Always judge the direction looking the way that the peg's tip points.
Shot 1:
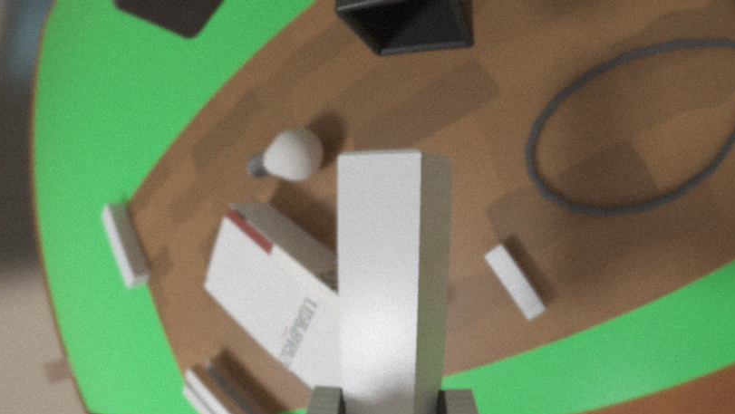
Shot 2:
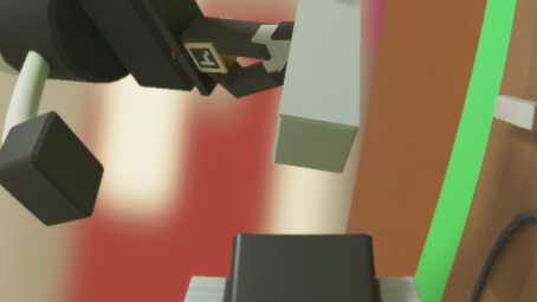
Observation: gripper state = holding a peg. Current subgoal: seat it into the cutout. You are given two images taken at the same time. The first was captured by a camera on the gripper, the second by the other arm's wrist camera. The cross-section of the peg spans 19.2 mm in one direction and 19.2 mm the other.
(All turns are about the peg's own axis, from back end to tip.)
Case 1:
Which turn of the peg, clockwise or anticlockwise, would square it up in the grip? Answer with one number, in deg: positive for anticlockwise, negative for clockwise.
-26.9
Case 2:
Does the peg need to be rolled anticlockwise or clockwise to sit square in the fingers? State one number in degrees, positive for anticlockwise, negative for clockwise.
-26.9
